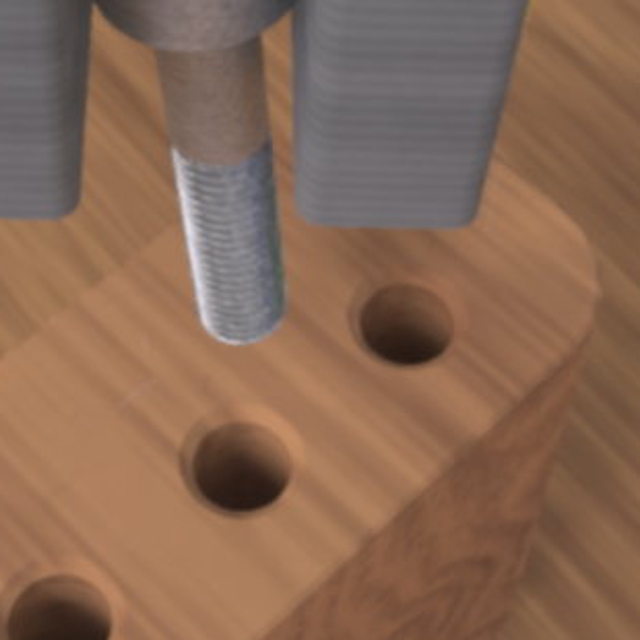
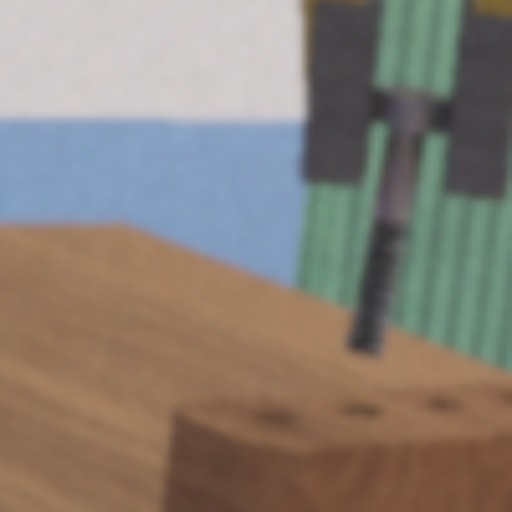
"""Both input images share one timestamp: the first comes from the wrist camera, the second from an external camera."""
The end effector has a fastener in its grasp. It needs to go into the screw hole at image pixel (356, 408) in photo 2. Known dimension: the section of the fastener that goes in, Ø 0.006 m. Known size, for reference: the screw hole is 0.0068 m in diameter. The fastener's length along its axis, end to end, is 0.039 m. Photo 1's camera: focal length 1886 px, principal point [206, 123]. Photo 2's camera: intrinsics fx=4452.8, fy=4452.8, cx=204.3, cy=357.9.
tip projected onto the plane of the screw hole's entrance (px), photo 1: [242, 381]
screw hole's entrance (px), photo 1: [242, 460]
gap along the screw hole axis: 10 mm
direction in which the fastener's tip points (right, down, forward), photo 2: [-0.18, 0.96, 0.21]

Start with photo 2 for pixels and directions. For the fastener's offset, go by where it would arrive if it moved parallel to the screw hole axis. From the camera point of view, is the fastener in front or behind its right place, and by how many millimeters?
In front, 6 mm

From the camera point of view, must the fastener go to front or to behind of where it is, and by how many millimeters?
To behind, 6 mm
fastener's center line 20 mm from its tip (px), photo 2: [389, 218]
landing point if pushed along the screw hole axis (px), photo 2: [355, 417]
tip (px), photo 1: [242, 307]
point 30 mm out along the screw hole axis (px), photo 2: [382, 208]

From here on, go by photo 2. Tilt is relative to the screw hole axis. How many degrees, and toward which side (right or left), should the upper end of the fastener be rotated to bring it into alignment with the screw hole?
4° to the left

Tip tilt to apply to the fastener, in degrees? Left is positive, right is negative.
-4°
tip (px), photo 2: [363, 352]
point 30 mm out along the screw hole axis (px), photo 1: [241, 211]

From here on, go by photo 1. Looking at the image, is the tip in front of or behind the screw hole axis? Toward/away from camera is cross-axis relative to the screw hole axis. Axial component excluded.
behind

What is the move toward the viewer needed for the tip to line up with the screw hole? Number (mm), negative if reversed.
6

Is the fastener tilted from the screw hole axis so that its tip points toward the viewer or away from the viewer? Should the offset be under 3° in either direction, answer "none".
none
